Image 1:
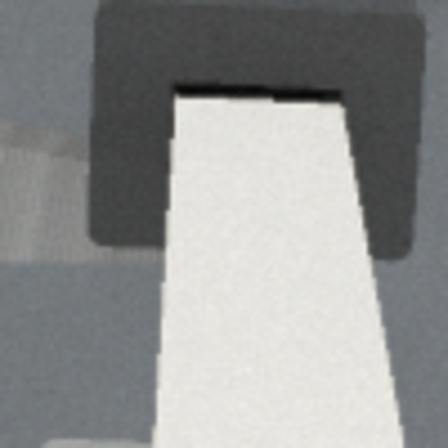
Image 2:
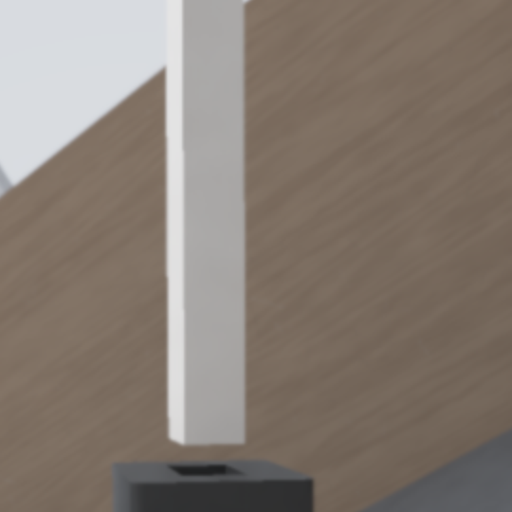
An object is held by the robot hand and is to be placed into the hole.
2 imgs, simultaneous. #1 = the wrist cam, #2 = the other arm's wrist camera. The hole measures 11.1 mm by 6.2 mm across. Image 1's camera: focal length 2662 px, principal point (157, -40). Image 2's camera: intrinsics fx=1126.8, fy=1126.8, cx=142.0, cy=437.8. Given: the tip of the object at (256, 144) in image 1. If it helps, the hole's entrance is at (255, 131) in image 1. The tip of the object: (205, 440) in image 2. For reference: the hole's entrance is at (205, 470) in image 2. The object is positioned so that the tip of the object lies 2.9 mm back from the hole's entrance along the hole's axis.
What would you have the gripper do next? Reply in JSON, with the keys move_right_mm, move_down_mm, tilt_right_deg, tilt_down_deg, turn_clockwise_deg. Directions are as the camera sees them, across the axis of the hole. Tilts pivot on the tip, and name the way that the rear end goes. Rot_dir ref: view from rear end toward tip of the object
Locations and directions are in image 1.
{"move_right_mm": 0.0, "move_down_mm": -0.1, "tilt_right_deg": 0, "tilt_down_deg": 0, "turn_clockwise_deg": 0}
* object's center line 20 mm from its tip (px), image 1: (261, 236)
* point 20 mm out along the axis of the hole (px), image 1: (259, 219)
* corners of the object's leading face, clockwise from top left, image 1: (176, 97), (341, 105), (336, 190), (172, 182)
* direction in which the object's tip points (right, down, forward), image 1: [0.02, -0.19, 0.98]
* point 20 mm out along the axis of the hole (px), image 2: (203, 264)
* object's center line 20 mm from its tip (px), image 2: (204, 234)
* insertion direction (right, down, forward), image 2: [0.01, 1.00, 0.06]
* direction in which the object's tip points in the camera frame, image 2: [0.01, 1.00, 0.06]
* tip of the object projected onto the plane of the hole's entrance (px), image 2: (205, 470)
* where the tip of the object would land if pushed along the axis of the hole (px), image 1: (255, 132)
